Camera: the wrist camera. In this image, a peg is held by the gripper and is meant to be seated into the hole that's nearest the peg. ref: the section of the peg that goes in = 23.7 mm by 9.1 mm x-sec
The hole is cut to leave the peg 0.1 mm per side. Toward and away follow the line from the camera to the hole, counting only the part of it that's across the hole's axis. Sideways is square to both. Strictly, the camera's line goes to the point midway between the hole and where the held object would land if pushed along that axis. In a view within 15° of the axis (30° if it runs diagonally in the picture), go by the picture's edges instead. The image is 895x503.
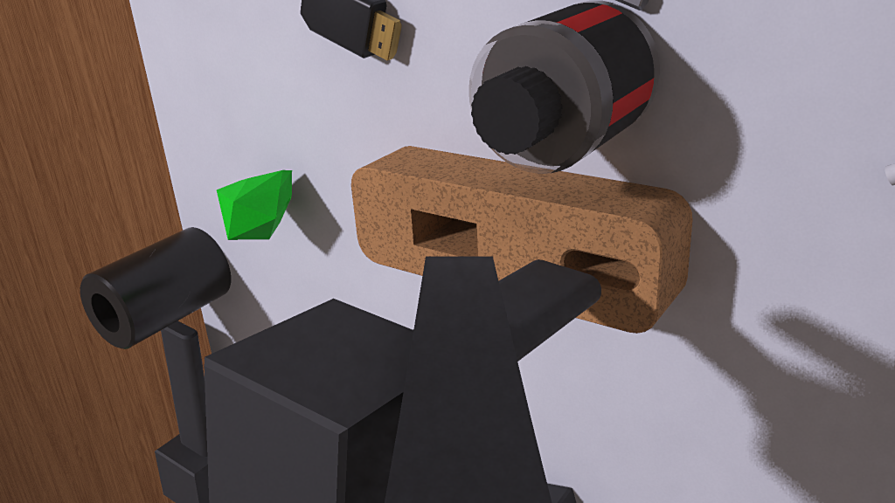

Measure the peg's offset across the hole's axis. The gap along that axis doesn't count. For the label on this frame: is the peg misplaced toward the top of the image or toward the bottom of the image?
Top
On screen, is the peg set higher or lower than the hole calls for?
higher
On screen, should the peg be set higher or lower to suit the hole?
lower
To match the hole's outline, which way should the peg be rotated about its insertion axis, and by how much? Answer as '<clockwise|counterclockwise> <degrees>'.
counterclockwise 4
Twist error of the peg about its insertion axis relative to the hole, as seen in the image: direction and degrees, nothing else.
clockwise 4°
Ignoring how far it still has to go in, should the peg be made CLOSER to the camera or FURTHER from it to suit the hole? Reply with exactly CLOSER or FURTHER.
CLOSER
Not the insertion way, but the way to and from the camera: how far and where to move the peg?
5.4 mm closer to the camera
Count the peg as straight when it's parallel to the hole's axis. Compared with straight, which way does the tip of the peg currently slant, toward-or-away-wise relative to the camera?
Away from the camera
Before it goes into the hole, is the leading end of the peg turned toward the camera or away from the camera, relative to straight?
away
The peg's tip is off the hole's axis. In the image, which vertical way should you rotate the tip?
Up
